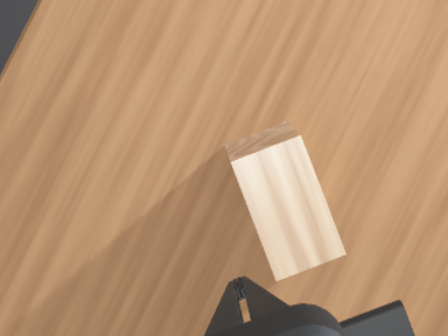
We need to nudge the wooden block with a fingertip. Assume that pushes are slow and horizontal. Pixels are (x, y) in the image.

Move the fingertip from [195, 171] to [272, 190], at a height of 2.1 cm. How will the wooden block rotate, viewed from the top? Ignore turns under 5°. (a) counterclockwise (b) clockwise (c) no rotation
b
